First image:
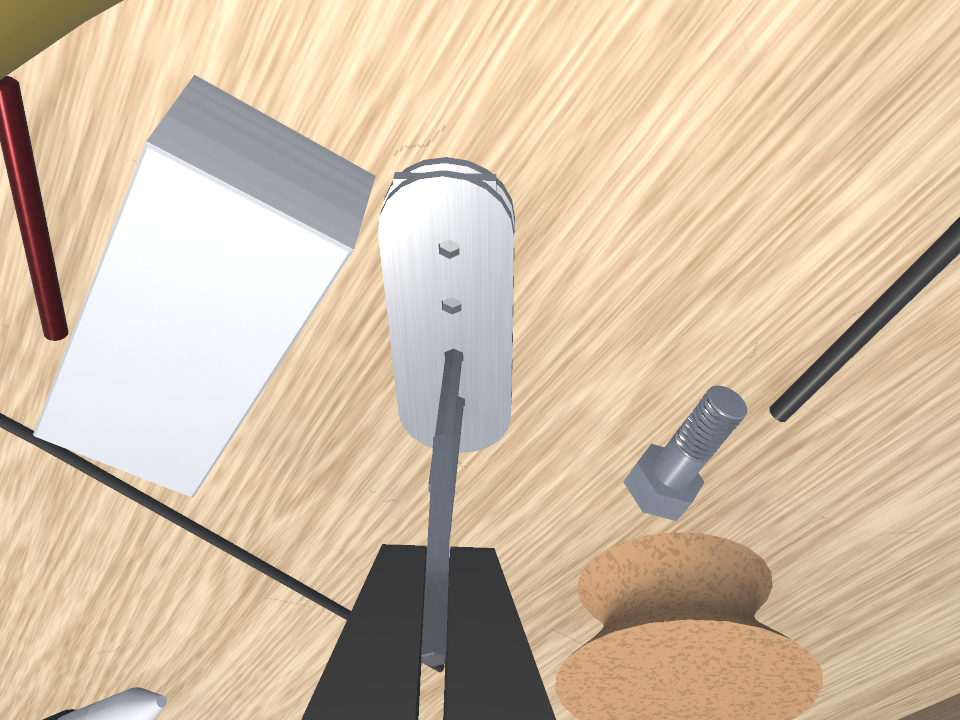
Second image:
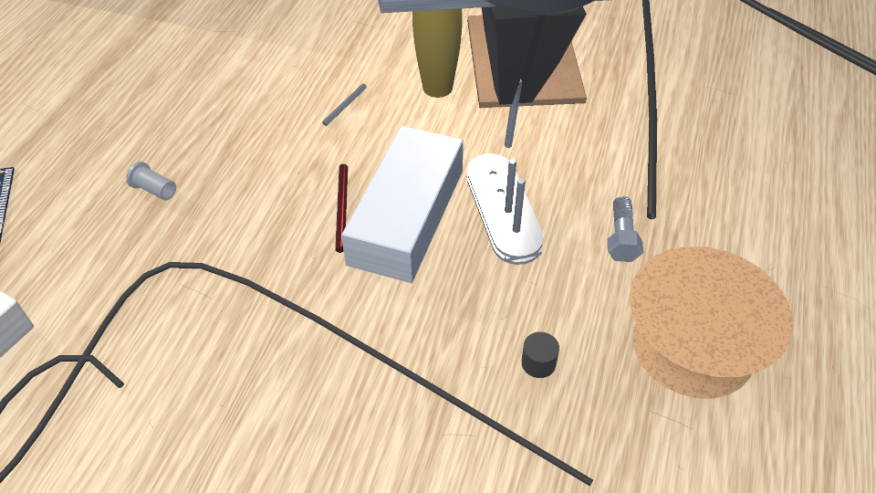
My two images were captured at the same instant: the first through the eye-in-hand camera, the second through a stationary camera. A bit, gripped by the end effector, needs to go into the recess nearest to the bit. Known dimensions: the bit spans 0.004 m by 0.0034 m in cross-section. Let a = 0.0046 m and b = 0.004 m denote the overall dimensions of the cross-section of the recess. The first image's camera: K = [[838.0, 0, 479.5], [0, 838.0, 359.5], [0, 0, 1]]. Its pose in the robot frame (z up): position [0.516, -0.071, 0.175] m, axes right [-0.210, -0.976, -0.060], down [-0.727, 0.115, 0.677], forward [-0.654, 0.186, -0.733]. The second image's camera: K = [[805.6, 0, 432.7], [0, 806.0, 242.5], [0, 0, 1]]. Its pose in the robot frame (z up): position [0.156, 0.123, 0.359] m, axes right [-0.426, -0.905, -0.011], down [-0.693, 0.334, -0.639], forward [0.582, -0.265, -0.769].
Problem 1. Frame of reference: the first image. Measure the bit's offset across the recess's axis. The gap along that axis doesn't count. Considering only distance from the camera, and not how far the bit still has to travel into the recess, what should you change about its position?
Move it closer to the camera
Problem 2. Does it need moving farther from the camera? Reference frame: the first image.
No.
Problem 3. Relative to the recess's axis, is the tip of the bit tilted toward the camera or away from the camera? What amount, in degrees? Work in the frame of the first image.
Away, 1 degree
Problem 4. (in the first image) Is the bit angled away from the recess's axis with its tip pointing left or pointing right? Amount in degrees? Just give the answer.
Left, 3 degrees
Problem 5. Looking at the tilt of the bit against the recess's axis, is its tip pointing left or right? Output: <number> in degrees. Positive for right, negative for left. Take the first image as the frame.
-3
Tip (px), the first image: (442, 440)
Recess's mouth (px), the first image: (451, 305)
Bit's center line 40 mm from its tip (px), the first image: (433, 653)
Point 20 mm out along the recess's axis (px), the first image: (442, 373)
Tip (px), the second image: (508, 145)
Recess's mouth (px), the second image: (500, 191)
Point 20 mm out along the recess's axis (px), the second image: (502, 165)
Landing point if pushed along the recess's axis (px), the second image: (504, 193)
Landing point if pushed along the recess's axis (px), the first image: (458, 313)
